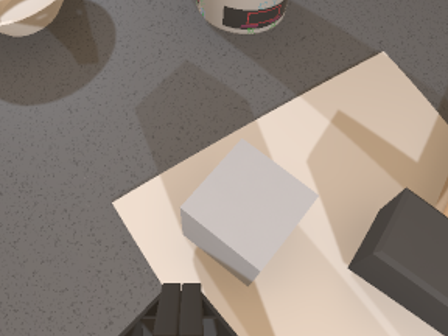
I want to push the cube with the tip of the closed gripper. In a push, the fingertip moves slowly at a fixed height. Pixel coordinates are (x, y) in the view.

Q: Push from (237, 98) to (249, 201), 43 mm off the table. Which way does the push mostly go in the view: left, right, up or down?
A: down

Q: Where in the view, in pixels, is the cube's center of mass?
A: (245, 216)

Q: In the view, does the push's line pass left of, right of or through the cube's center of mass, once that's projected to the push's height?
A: Through it

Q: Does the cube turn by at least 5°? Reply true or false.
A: false
